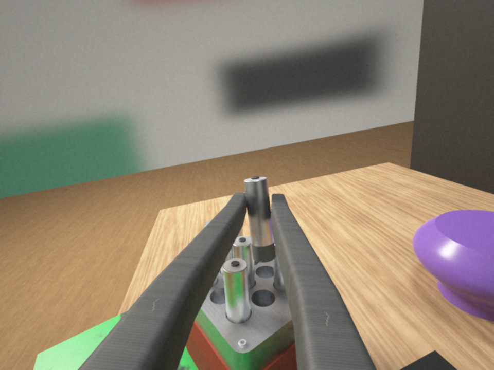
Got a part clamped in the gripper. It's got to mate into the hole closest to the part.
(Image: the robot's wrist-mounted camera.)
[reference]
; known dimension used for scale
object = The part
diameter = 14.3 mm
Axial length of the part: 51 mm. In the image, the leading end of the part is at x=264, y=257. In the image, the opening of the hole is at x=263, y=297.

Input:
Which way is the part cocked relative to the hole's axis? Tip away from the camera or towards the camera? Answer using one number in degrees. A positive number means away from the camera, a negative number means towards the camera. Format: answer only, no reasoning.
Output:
-6
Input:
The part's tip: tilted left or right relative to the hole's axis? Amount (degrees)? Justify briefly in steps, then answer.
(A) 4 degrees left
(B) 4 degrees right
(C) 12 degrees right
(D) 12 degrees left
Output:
Tip at x=264, y=257
50 mm back along its center line: x=255, y=178
If it were straight, that would be at x=261, y=180
The difference has a component of 6.2 px left
At about 1.72 px/mm, that's 6.2 / 1.72 = 3.6 mm
Its rear end leans asin(3.6 / 50) = 4° that way, so its tip points right
Final answer: B
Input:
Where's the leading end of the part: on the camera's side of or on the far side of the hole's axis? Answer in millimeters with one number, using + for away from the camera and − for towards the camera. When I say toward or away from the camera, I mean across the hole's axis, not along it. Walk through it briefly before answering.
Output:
Tip at x=264, y=257, hole at x=263, y=297
Gap along the axis ≈ 27.8 mm
Pushed straight in, it lands at x=265, y=294
Its miss has a component of 3.1 px away from the camera
Scale that way ≈ 1.1 px/mm
Offset = 3.1 / 1.1 = 2.8 mm
Final answer: 2.8
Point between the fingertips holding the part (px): x=258, y=203
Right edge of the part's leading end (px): x=275, y=256
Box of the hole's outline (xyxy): [251, 289, 275, 306]
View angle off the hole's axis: 49 degrees
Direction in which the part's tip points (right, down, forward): [0.12, 0.98, 0.16]
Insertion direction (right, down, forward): [0.05, 0.96, 0.27]
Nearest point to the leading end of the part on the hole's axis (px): x=261, y=260
